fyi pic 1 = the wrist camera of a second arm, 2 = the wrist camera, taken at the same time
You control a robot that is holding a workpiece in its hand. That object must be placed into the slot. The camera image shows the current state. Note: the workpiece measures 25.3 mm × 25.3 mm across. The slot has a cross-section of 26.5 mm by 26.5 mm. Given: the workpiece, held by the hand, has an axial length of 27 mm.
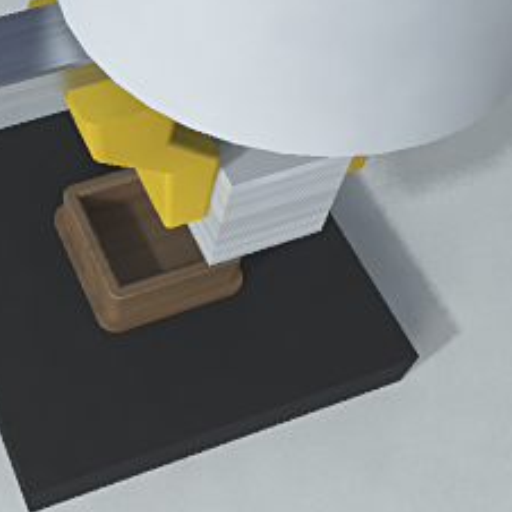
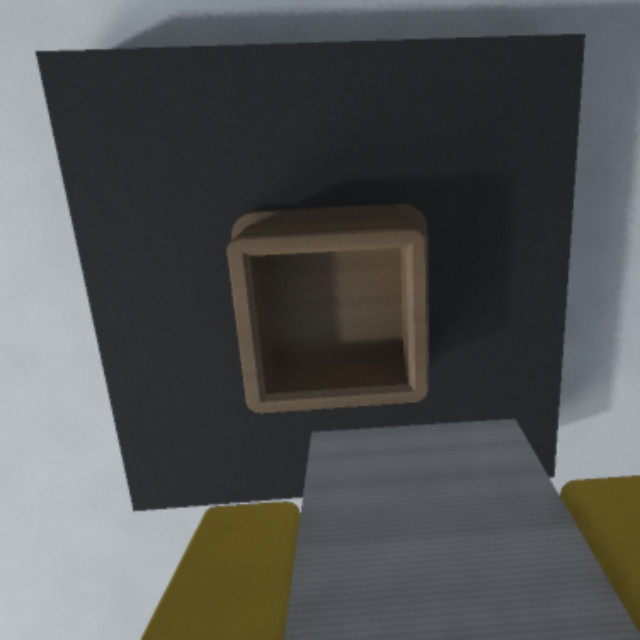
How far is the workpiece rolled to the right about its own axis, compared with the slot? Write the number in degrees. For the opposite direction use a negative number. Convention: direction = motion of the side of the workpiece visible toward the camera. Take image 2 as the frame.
0
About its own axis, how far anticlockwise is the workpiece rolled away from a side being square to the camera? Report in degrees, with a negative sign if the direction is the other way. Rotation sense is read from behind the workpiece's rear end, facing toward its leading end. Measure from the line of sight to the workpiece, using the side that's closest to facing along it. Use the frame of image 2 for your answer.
-7
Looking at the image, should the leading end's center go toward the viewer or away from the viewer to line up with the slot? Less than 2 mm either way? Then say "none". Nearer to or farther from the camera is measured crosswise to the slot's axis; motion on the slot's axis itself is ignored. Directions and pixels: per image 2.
Toward
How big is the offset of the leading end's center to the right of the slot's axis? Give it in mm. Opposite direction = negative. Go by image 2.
+10
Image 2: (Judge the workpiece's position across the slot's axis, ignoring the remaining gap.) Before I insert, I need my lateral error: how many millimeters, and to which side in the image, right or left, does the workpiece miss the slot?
10 mm, right
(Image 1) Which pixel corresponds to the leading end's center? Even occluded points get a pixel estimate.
[237, 203]
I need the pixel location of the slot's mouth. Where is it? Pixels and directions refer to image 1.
[151, 221]
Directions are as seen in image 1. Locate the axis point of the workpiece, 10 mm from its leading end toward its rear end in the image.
[246, 175]
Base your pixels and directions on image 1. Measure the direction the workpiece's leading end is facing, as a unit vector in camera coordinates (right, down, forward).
[0.01, 0.53, 0.85]
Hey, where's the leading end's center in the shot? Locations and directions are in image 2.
[414, 504]
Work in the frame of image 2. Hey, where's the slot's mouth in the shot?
[333, 325]
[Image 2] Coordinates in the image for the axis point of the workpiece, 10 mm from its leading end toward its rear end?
[427, 578]
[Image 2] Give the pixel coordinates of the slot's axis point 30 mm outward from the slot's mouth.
[323, 445]
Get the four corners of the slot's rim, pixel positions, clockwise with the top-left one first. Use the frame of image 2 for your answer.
[248, 257], [406, 248], [410, 387], [264, 397]
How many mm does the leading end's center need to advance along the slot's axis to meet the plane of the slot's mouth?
24 mm
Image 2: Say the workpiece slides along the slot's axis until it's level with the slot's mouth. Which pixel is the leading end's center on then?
[396, 397]
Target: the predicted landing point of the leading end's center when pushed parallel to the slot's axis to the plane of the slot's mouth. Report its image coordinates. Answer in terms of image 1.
[219, 260]
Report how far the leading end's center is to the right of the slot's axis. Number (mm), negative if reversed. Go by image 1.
+18
